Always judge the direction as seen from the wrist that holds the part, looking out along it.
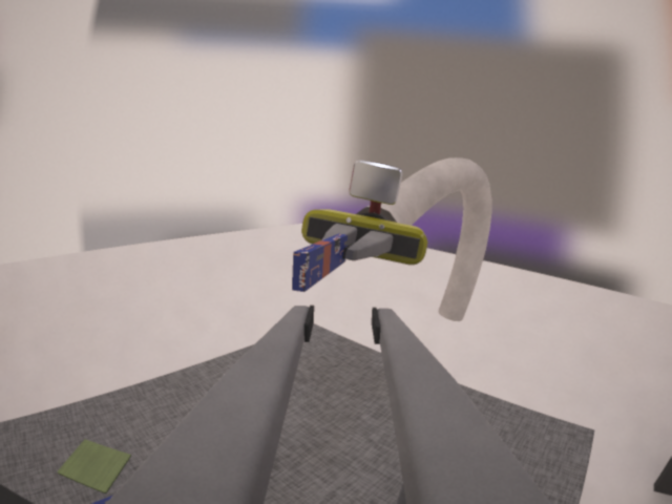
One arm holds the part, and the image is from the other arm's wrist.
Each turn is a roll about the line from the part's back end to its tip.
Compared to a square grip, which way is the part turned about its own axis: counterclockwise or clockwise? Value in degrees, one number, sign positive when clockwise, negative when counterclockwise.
+6
